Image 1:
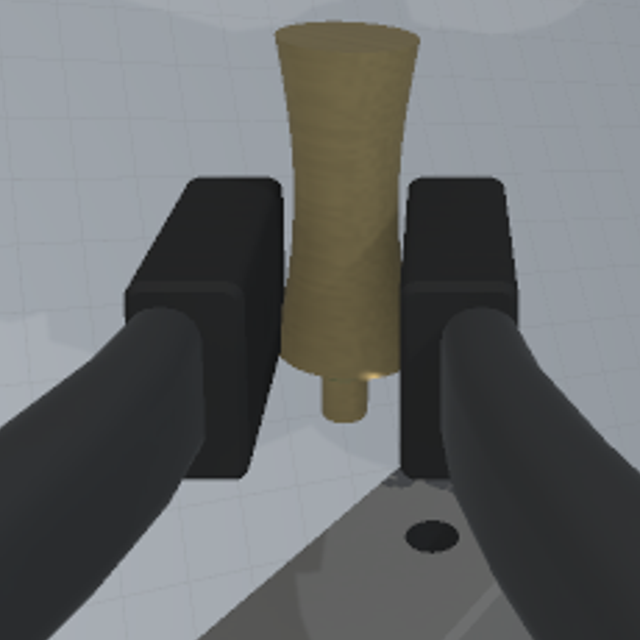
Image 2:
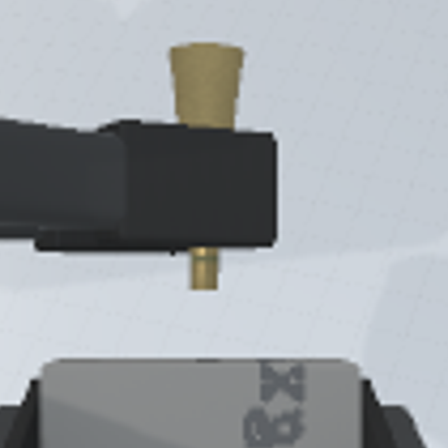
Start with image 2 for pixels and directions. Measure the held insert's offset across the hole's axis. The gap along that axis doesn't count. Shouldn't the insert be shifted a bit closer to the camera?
Yes
